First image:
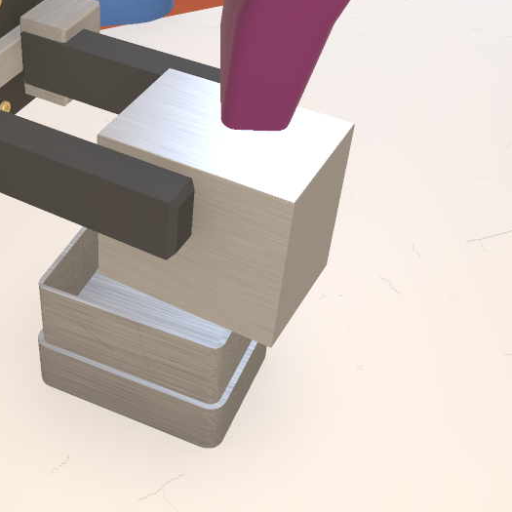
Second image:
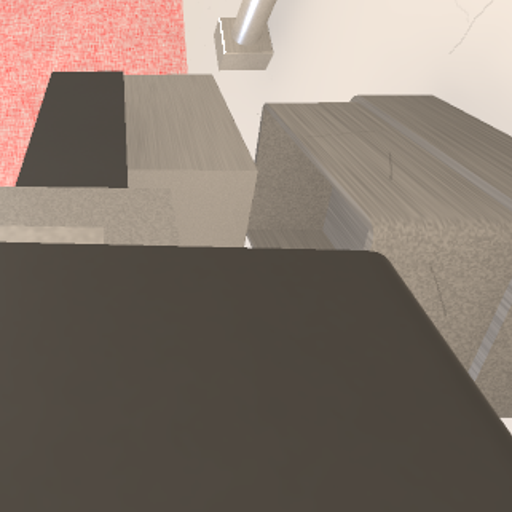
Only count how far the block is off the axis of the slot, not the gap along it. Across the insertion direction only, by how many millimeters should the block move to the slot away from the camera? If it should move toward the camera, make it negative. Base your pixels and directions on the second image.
-16 mm

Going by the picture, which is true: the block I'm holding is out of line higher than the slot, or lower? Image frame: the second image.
higher

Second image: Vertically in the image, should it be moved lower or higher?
Lower

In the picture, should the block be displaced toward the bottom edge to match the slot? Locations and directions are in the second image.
Yes
